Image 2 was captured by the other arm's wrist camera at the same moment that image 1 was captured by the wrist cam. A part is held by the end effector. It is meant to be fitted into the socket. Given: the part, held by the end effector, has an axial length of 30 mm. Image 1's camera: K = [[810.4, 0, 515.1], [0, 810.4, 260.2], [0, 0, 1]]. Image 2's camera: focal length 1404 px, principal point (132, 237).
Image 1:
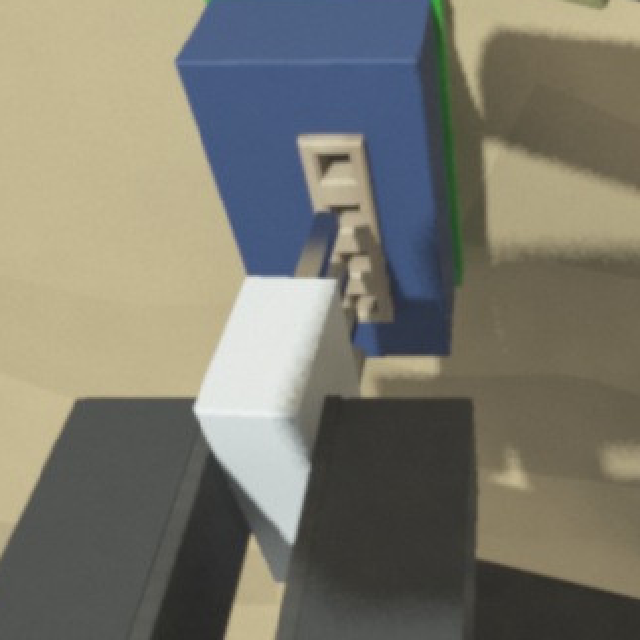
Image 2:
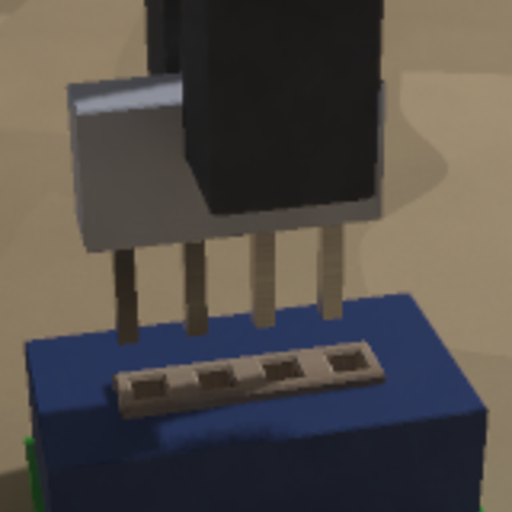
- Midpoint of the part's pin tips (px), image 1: (344, 291)
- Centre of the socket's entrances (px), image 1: (350, 242)
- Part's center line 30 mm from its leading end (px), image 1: (283, 509)
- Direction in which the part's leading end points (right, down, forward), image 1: [0.05, -0.69, 0.72]
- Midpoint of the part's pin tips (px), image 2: (229, 326)
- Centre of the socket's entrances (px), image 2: (248, 372)
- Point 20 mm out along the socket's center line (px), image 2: (247, 224)
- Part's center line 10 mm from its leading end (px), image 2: (227, 249)
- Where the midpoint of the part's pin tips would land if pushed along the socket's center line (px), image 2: (230, 374)
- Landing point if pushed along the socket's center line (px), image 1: (351, 254)

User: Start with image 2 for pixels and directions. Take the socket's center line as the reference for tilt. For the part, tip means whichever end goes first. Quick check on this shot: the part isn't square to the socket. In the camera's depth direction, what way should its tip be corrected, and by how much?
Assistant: Away from the camera, 3°

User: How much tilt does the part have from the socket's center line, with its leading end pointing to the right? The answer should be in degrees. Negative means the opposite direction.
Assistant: 1

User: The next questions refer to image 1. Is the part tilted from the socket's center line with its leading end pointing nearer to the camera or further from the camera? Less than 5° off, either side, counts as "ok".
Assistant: ok
